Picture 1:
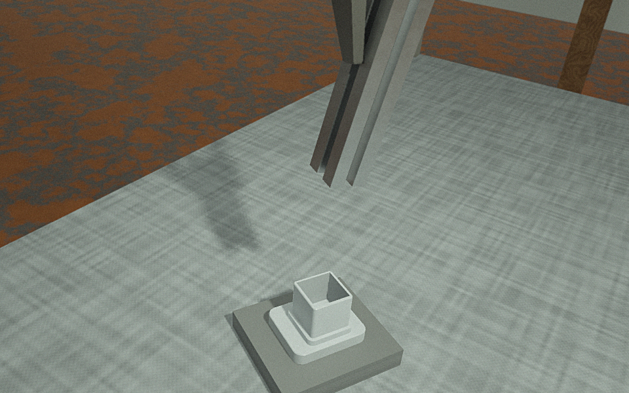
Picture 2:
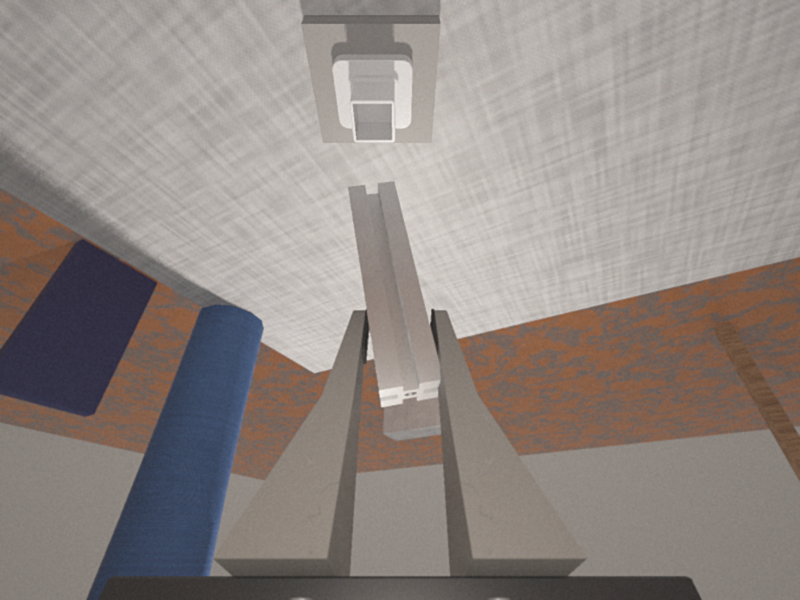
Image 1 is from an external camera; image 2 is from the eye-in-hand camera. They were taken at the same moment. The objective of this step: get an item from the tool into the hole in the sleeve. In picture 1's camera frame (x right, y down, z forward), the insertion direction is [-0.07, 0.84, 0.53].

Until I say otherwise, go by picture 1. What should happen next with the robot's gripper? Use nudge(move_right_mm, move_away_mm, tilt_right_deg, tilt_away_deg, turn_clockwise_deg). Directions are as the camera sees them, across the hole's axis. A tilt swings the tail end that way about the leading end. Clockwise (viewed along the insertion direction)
nudge(-1.1, -3.2, -11, -1, 0)
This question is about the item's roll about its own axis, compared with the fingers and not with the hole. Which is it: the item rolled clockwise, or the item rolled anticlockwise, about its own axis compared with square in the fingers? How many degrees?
0°
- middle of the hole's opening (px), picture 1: (322,289)
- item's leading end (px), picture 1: (337,175)
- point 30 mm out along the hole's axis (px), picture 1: (327,244)
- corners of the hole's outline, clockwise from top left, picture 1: (296,282), (329,272), (350,295), (315,307)
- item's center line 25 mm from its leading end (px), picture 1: (352,129)
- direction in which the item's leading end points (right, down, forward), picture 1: [-0.27, 0.82, 0.51]
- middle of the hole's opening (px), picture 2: (373,122)
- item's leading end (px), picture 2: (372,201)
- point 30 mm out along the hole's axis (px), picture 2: (370,154)
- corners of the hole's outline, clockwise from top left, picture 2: (352,103), (391,103), (392,140), (356,140)
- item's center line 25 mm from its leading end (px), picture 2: (381,244)
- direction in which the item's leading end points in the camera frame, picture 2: [-0.18, -0.85, 0.49]
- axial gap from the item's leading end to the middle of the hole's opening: 69 mm
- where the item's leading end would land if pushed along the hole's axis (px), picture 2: (377,119)
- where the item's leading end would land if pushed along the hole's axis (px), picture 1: (325,285)
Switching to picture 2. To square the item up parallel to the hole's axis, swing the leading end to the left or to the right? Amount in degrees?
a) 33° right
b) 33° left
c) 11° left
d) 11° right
d
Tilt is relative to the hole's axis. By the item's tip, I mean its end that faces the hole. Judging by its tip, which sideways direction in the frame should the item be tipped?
Right
